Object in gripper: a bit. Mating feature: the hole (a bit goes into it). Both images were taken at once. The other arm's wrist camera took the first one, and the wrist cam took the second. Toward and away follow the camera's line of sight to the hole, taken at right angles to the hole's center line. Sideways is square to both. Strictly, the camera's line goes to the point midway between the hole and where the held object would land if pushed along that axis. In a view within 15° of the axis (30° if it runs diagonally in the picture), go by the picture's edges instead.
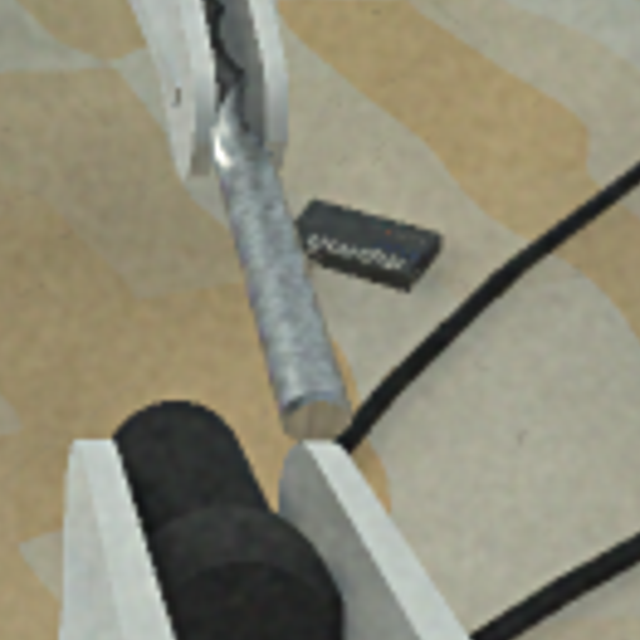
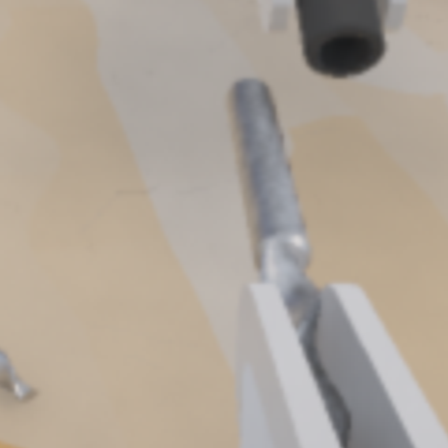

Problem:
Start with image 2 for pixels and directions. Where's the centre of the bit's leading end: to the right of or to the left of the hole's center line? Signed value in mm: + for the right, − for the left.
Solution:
-12
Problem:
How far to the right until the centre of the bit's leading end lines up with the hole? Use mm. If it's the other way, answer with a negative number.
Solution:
12
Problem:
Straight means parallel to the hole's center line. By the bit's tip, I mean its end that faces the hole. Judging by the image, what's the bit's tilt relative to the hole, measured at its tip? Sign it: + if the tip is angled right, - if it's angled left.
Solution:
-4°
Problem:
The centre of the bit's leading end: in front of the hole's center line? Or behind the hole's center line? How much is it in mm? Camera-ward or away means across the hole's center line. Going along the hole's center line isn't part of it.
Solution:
3 mm in front
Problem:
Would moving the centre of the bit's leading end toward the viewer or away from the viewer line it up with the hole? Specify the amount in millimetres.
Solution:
3 mm away
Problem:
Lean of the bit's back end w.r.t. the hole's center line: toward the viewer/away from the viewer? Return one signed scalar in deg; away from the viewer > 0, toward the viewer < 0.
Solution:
-21
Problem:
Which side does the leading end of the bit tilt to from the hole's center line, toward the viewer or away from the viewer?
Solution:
Away
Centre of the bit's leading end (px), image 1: (318, 422)
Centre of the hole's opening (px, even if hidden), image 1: (172, 463)
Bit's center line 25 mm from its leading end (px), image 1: (260, 222)
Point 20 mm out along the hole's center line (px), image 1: (133, 359)
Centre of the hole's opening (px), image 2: (345, 53)
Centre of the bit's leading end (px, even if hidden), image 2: (248, 96)
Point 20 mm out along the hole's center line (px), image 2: (371, 189)
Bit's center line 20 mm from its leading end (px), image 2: (269, 193)
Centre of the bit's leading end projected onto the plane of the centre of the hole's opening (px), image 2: (243, 53)
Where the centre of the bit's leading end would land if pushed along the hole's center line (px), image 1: (342, 461)
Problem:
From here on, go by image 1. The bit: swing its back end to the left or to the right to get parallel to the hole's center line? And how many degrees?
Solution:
10 deg left
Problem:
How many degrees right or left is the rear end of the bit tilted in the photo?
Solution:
10° right.
